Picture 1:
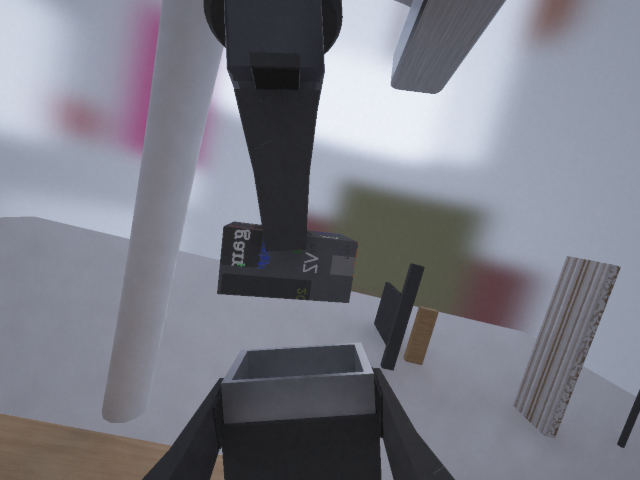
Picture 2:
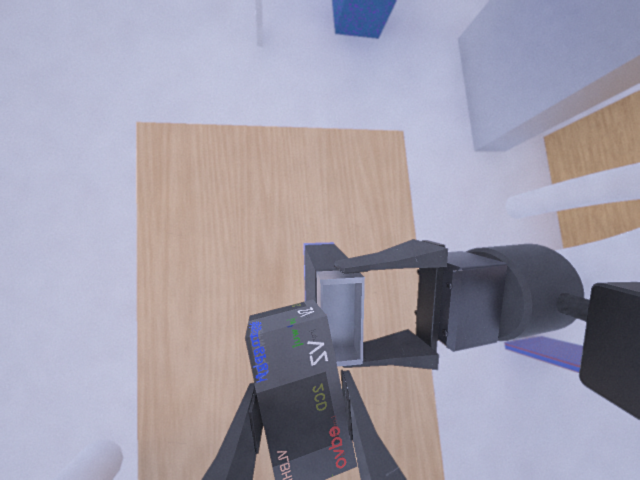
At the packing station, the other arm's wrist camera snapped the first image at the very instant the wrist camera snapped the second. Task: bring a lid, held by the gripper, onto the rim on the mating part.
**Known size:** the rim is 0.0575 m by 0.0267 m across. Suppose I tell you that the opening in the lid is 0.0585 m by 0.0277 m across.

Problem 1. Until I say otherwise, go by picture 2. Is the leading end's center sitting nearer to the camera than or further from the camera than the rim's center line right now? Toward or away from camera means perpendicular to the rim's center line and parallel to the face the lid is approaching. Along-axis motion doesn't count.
further

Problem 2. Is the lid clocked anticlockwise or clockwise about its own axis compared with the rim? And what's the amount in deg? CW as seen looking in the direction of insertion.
anticlockwise, 9°

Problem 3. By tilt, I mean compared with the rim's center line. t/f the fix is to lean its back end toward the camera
false

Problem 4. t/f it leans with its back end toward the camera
true

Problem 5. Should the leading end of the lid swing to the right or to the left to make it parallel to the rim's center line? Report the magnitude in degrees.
right, 6°

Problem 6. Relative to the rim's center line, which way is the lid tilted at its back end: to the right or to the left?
right

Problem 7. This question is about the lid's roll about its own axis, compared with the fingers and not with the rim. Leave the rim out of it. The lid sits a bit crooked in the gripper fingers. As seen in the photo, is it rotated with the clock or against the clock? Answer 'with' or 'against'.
against

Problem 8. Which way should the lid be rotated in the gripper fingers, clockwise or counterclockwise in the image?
Clockwise
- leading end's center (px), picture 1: [284, 288]
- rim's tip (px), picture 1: [299, 360]
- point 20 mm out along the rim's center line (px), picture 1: [297, 314]
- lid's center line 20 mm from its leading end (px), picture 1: [289, 251]
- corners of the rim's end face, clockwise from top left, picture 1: [240, 349], [361, 342], [373, 373], [221, 383]
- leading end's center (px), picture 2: [294, 367]
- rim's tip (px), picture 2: [342, 323]
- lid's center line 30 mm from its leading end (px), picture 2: [303, 403]
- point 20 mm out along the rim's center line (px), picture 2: [350, 342]
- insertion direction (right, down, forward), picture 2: [-0.14, -0.18, 0.97]
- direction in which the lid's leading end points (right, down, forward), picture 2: [-0.20, 0.01, 0.98]
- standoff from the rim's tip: 24.4 mm
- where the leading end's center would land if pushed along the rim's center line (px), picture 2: [292, 340]
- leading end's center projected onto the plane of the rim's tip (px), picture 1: [287, 332]

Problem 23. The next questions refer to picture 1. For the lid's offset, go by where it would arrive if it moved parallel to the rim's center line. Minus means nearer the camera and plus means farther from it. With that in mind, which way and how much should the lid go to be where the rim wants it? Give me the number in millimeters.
-30.9 mm

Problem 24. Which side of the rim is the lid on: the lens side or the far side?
the far side
